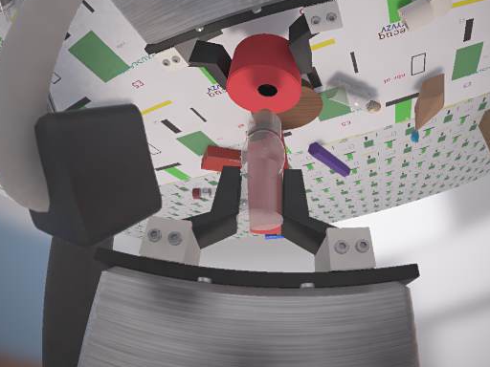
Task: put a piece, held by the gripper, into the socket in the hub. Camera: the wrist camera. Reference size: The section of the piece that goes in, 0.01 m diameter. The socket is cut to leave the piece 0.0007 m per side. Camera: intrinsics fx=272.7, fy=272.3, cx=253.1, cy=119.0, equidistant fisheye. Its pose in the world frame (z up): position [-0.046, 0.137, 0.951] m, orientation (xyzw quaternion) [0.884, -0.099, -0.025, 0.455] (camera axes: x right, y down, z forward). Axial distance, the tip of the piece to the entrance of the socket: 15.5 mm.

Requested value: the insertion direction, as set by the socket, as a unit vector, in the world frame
[0.16, 0.00, -0.99]

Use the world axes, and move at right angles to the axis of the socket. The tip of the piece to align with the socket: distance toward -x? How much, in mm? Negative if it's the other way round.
-1

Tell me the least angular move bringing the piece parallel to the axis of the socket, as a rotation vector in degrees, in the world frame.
[14, -6, 2]

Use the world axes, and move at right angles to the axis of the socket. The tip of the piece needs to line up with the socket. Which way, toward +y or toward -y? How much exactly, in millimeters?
+y, 3 mm

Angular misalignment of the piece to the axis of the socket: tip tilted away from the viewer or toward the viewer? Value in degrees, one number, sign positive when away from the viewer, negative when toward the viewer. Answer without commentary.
+15

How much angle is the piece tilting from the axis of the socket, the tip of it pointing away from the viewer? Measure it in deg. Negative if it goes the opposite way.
+15

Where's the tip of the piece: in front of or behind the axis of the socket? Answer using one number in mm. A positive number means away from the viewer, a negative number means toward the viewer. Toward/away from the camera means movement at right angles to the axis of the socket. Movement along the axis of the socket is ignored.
+4

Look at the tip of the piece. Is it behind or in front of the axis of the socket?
behind

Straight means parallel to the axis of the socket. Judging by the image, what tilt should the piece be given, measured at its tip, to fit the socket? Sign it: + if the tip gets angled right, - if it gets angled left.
2°

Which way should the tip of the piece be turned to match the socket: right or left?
Right
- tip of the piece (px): (264, 114)
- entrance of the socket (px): (267, 90)
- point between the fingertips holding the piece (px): (261, 180)
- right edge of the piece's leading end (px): (273, 115)
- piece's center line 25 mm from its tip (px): (263, 145)
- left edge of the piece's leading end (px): (256, 114)
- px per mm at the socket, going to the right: 1.6
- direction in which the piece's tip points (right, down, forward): [0.06, -0.65, 0.75]
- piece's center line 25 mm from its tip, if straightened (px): (260, 152)
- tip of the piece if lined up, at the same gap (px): (265, 111)
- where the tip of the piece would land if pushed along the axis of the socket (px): (267, 94)
